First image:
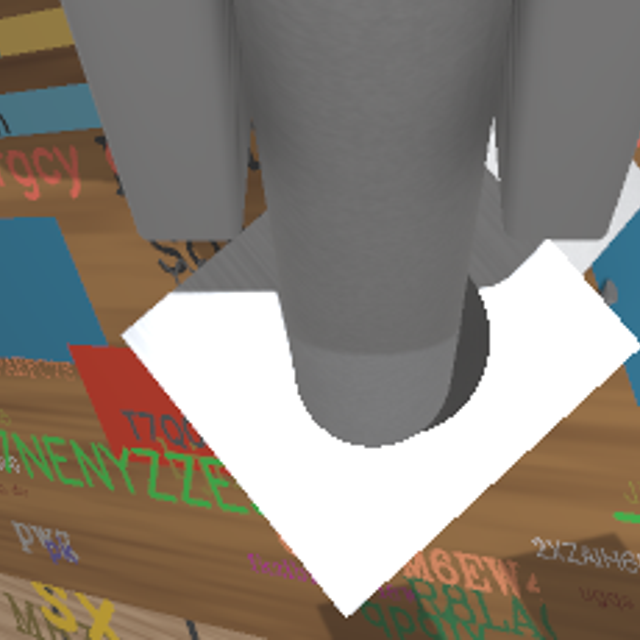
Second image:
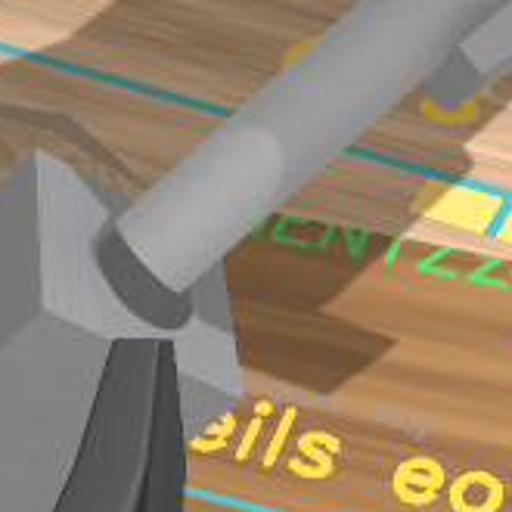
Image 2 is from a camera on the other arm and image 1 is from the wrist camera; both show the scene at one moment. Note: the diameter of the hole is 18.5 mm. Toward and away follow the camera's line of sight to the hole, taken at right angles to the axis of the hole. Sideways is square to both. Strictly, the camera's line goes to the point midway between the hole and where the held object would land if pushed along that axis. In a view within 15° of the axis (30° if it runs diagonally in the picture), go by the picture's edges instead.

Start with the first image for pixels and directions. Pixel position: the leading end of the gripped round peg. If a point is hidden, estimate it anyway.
(372, 366)
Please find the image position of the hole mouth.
(395, 336)
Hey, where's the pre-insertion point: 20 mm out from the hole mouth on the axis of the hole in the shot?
(404, 353)
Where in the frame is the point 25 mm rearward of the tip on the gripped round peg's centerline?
(372, 268)
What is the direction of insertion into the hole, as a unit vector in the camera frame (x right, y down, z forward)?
[-0.02, 0.19, 0.98]
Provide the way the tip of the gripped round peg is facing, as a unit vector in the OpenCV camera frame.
[0.00, 0.55, 0.84]
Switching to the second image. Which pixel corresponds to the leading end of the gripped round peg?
(148, 256)
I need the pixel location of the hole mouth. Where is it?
(146, 280)
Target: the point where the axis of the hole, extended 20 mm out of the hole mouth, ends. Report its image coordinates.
(230, 203)
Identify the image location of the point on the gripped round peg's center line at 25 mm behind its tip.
(271, 146)
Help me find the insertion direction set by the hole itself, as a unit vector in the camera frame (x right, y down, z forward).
[-0.68, 0.53, 0.50]
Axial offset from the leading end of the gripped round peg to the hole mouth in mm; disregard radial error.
4.6 mm
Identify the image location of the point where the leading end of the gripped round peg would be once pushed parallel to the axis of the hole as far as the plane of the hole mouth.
(129, 273)
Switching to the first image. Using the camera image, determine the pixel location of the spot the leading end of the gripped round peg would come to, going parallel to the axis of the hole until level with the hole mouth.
(371, 362)
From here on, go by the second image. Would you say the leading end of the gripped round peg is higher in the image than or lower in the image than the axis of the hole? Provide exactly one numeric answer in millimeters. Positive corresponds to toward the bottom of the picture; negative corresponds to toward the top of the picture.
-2.5
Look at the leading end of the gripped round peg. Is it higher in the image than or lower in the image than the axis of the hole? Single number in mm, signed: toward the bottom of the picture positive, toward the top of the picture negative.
-2.5
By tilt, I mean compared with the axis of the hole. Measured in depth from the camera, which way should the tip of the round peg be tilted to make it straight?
Away from the camera
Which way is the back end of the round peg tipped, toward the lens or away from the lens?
Away from the lens
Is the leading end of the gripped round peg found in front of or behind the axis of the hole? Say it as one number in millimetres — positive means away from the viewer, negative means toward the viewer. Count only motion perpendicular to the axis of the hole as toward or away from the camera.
-2.2
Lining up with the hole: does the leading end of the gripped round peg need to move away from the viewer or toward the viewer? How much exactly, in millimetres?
2.2 mm away
